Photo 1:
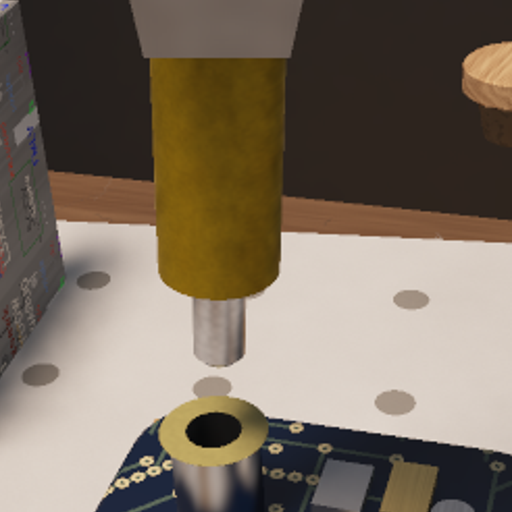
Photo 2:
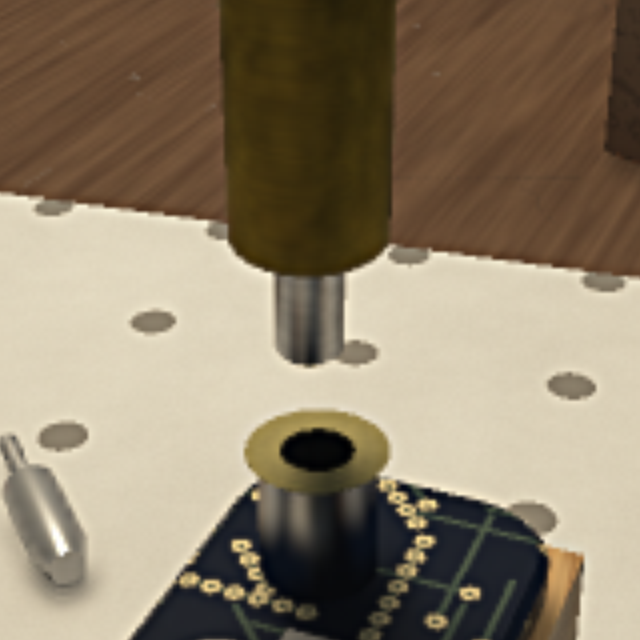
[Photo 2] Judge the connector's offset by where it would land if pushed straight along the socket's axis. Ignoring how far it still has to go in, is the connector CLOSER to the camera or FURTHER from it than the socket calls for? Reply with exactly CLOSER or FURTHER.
CLOSER
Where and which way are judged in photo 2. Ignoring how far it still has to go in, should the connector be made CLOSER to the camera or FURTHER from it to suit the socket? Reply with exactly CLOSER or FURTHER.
FURTHER
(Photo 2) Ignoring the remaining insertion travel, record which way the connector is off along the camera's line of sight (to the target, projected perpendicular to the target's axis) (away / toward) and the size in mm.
Toward, 1 mm
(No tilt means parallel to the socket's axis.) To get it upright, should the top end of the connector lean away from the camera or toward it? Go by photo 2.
away
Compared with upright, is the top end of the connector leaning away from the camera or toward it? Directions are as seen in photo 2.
toward
